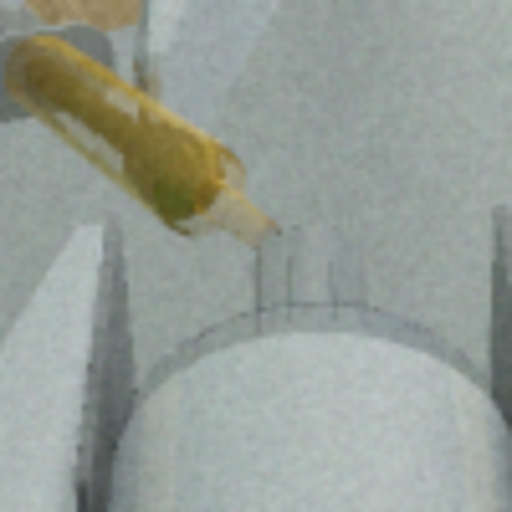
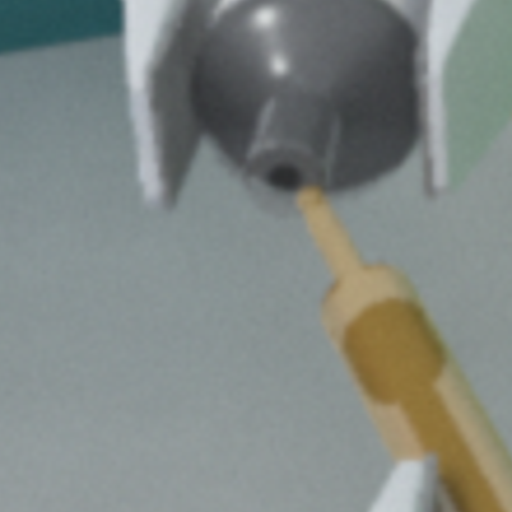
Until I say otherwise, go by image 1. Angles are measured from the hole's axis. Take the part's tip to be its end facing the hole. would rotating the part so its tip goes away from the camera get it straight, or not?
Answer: yes
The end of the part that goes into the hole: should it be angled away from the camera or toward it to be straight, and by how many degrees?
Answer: Away from the camera, 17°
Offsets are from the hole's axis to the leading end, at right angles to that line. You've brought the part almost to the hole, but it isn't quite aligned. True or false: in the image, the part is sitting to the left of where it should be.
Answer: True
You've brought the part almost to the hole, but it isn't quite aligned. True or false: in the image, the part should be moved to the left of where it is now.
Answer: False
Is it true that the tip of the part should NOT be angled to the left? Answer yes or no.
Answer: no
